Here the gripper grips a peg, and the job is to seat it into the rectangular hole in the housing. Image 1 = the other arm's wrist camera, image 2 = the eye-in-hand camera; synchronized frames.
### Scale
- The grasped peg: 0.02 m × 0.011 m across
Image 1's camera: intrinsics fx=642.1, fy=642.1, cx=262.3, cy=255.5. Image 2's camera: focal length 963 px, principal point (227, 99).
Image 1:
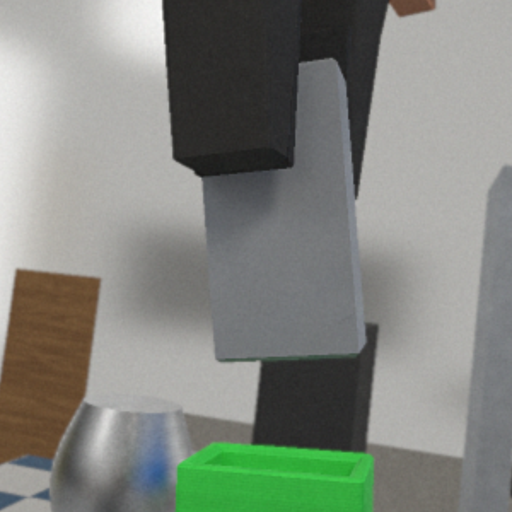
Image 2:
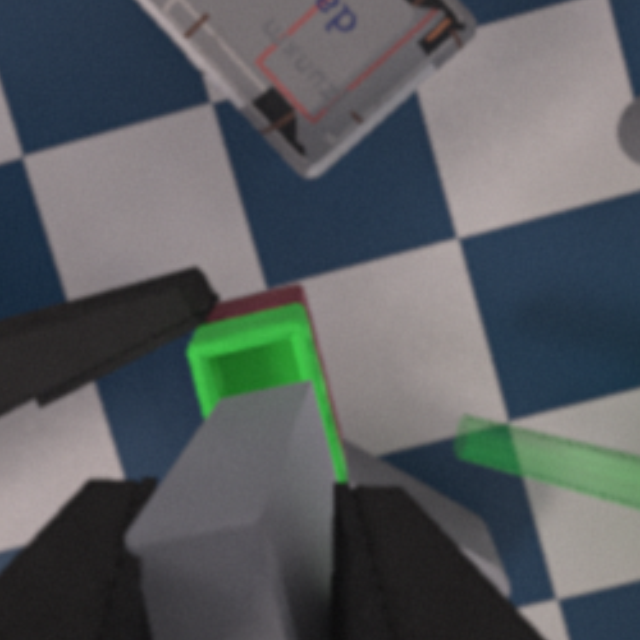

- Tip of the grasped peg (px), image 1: (293, 354)
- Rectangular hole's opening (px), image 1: (279, 458)
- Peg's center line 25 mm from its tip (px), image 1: (280, 182)
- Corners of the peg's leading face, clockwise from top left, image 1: (220, 362), (240, 352), (361, 347), (355, 357)
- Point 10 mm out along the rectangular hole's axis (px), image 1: (280, 385)
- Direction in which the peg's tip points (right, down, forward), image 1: [0.08, 1.00, -0.02]
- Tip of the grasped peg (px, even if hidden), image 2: (287, 474)
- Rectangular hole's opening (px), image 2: (268, 425)
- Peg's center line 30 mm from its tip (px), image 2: (246, 597)
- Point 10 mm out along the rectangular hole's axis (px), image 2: (265, 454)
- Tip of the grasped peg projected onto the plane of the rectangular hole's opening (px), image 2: (288, 430)
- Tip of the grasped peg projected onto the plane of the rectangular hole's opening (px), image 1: (291, 455)

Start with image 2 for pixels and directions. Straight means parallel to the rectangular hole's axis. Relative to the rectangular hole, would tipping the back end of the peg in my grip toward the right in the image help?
Yes

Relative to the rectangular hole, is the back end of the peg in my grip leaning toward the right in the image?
No

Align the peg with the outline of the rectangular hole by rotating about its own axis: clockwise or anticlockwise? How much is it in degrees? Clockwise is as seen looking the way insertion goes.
0°

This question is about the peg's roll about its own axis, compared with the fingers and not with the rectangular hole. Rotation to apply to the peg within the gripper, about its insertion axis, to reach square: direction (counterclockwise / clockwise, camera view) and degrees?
clockwise, 16°

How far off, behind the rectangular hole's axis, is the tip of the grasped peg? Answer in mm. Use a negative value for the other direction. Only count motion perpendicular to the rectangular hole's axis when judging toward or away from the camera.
0.4

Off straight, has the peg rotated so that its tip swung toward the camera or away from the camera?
Away from the camera

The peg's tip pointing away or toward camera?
away

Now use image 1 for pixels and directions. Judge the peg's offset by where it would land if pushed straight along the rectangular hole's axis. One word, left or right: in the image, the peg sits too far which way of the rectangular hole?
right

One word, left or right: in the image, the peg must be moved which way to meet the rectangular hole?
left

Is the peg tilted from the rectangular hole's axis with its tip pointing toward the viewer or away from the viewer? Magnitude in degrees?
Away, 4°

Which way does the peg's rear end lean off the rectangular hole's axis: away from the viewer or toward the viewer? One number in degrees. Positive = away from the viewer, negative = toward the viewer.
-4
